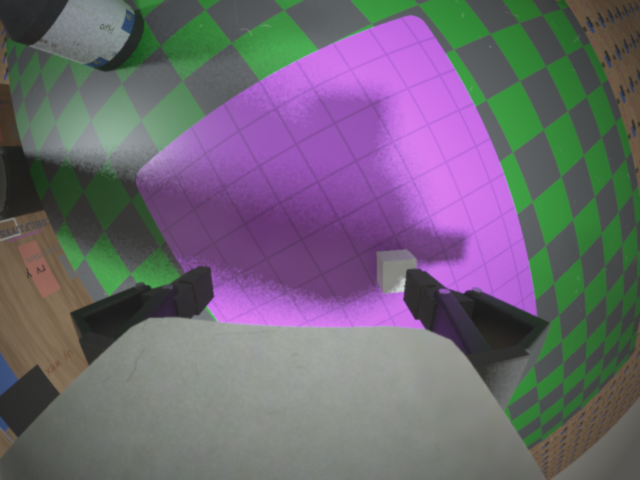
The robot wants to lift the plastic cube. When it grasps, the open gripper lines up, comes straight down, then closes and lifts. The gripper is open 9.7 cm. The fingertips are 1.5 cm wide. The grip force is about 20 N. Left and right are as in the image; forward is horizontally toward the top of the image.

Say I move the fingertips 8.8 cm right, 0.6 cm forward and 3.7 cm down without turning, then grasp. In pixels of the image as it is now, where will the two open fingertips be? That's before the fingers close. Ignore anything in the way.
[375, 252] and [503, 252]

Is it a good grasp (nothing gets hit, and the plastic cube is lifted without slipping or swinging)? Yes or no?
No

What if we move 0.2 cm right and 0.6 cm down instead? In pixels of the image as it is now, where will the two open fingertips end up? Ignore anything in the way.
[220, 278] and [405, 280]

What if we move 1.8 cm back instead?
[217, 314] and [400, 317]

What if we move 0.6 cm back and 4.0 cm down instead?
[236, 268] and [386, 269]

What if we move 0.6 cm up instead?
[208, 286] and [407, 289]

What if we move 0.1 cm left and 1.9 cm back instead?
[215, 314] and [398, 317]

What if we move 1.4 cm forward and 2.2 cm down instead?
[224, 244] and [396, 245]

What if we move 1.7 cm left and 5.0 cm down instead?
[218, 254] and [359, 256]
